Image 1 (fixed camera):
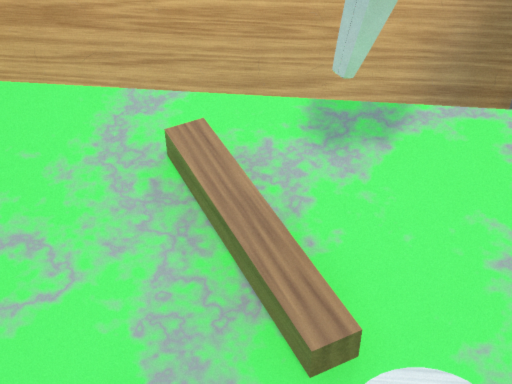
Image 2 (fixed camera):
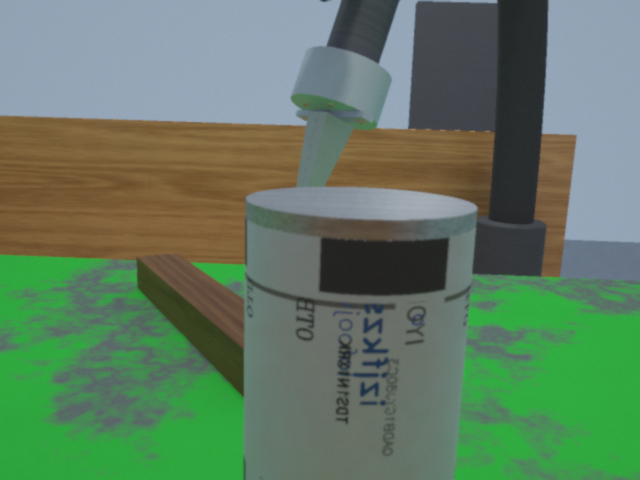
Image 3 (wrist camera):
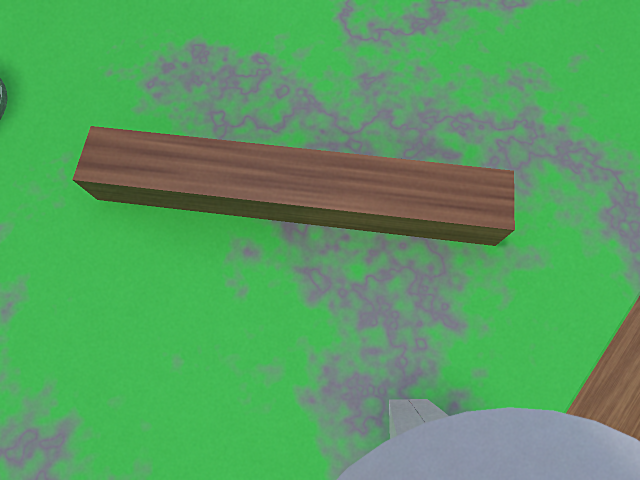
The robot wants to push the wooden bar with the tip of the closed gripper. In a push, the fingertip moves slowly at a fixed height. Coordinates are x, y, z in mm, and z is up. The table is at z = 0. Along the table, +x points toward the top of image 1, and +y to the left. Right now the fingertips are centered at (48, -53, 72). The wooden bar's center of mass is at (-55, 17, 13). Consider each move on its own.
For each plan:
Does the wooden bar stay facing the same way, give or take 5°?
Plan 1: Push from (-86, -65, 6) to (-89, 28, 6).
No.
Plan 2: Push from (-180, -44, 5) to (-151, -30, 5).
Yes.
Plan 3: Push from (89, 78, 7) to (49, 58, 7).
Yes.
